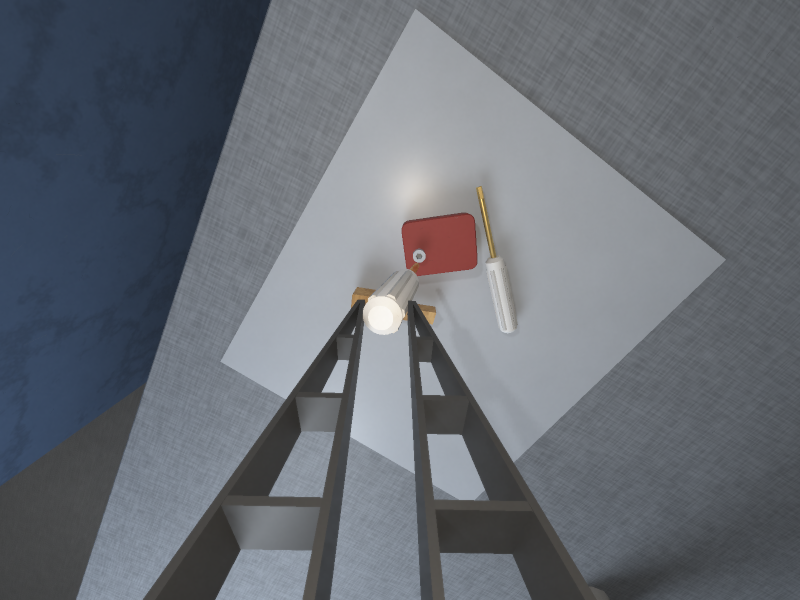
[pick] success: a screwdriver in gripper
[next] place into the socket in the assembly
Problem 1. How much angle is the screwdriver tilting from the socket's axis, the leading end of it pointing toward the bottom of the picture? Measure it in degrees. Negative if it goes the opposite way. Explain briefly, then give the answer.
Leading end at x=416, y=265
50 mm back along its center line: x=408, y=277
If it were straight, that would be at x=417, y=282
The difference has a component of 4.5 px toward the top of the picture
At about 1.53 px/mm, that's 4.5 / 1.53 = 2.9 mm
Its rear end leans asin(2.9 / 50) = 3° that way, so its leading end points toward the bottom of the picture
Final answer: 3
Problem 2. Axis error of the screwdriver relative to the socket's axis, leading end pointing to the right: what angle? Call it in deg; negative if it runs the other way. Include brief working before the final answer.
Leading end at x=416, y=265
50 mm back along its center line: x=408, y=277
If it were straight, that would be at x=417, y=282
The difference has a component of 8.8 px to the left
At about 1.58 px/mm, that's 8.8 / 1.58 = 5.6 mm
Its rear end leans asin(5.6 / 50) = 6° that way, so its leading end points to the right
Final answer: 6
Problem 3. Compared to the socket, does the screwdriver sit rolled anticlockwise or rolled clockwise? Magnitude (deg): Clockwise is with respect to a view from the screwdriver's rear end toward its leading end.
Hard to tell from this view: probably between 17° clockwise and 23° anticlockwise. A closer look or another angle would help.
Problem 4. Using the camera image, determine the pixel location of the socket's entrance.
x=419, y=256
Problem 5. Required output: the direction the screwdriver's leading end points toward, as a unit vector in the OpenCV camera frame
[0.17, -0.26, 0.95]
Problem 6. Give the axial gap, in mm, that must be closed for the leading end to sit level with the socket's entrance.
Can't tell exactly from nearly end-on: probably 8 to 38 mm. A side view would help.
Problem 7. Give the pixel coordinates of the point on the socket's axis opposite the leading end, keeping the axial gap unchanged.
x=419, y=262
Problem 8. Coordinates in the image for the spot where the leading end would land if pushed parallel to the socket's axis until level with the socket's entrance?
x=416, y=259
